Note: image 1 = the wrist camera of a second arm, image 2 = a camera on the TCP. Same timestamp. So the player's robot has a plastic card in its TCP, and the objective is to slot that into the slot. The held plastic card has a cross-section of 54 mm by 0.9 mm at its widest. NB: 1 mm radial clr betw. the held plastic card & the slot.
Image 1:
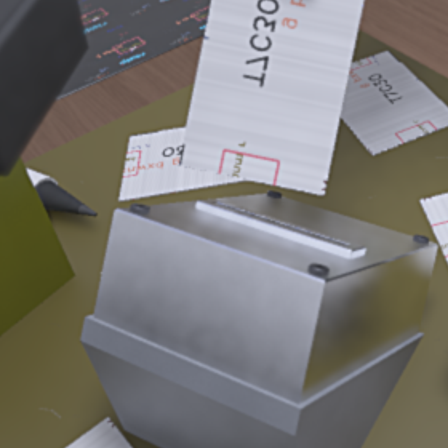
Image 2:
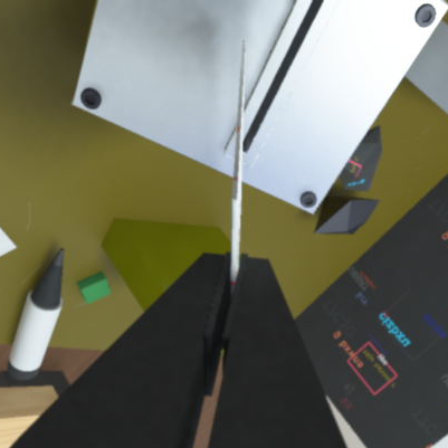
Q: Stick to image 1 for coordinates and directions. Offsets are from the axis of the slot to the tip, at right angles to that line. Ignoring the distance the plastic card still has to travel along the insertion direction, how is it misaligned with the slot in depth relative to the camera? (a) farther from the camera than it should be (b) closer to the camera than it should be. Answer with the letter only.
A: a
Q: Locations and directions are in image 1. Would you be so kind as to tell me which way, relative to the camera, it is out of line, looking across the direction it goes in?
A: Away from the camera
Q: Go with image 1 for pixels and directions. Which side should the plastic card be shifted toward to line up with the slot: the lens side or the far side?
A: the lens side
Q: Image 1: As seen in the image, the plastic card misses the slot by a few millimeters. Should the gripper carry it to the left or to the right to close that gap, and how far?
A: To the right, 12.7 mm
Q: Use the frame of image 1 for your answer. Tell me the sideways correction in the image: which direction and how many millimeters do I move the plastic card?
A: Right, 12.7 mm
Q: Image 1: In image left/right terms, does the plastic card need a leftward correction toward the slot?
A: No
